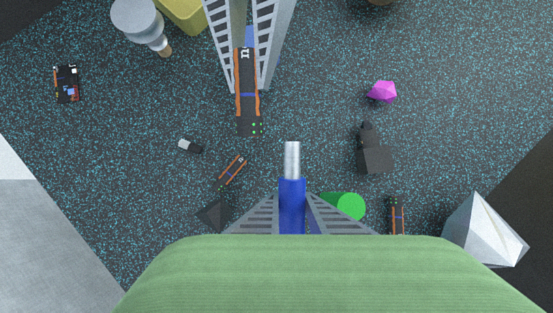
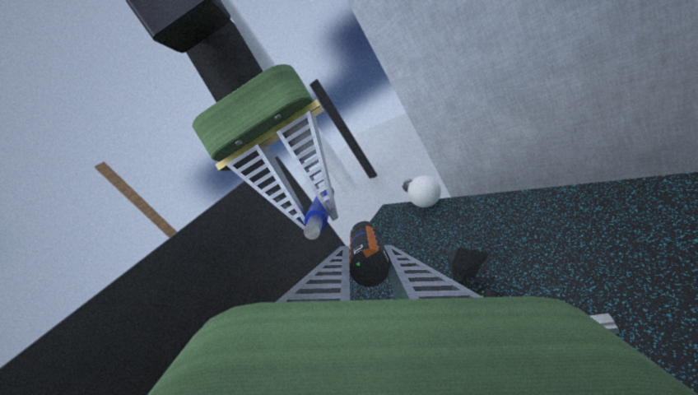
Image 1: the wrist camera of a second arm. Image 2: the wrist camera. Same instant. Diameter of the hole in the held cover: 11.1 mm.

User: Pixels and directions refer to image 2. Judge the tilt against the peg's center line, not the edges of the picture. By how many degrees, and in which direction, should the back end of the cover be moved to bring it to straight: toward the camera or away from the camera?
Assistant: 5.8°, away from the camera
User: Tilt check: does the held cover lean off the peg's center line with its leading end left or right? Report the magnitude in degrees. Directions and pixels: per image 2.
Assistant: Right, 2.5 degrees
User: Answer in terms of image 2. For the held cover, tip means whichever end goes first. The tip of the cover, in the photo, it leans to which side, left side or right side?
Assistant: right
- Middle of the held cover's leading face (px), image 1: [249, 136]
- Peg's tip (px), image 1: [292, 141]
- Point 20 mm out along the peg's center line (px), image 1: [292, 108]
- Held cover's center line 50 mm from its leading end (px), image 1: [246, 60]
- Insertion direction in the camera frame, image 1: [-0.01, 1.00, 0.05]
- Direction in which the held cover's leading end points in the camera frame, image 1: [0.02, 0.99, 0.16]
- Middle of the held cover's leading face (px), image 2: [364, 235]
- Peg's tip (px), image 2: [311, 231]
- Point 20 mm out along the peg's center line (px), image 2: [307, 243]
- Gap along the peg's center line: 3.8 mm
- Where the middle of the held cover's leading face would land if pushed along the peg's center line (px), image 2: [364, 233]
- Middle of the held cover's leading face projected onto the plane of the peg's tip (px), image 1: [249, 141]
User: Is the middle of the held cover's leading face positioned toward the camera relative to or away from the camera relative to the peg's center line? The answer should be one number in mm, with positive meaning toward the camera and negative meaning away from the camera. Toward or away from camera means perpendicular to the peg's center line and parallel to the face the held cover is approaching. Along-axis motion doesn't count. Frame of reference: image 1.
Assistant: -19.8
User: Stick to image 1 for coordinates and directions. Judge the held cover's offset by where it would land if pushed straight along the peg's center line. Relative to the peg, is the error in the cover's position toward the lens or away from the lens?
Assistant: Away from the lens
